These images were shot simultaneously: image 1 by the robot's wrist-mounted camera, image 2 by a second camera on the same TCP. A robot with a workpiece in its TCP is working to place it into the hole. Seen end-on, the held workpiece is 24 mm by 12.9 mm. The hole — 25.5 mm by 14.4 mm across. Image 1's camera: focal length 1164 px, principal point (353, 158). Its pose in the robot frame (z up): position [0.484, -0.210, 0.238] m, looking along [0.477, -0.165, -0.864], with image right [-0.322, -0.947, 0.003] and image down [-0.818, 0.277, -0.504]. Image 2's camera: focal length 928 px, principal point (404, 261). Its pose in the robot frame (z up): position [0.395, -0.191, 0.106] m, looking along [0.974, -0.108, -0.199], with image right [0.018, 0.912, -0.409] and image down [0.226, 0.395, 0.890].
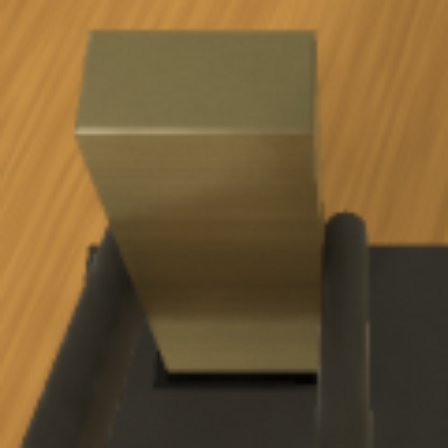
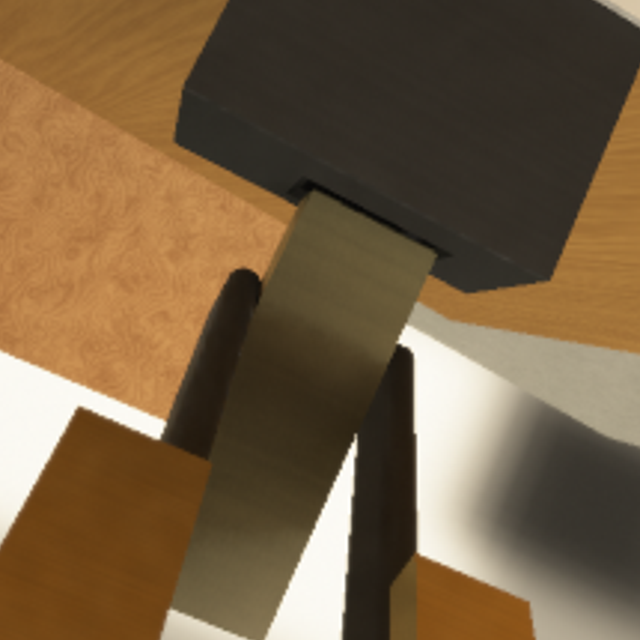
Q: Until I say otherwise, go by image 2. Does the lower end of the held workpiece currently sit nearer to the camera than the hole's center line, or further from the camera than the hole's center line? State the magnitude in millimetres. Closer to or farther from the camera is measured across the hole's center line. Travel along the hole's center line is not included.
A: further, 0.4 mm
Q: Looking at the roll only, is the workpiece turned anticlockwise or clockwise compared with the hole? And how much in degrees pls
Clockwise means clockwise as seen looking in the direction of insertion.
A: 0°
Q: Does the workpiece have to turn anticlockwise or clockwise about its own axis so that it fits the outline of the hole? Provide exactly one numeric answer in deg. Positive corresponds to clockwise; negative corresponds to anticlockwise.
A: 0
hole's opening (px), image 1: (251, 334)
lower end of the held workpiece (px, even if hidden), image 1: (249, 332)
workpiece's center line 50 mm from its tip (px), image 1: (216, 171)
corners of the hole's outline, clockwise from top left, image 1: (172, 291), (334, 291), (333, 380), (164, 379)
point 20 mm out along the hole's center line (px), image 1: (240, 281)
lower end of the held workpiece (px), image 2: (368, 225)
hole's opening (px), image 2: (367, 223)
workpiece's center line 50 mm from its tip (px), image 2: (242, 494)
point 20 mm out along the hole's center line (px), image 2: (319, 326)
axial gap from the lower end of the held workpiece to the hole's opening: 0.2 mm
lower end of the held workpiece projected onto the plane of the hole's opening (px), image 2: (368, 224)
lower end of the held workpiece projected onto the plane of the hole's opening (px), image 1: (249, 332)
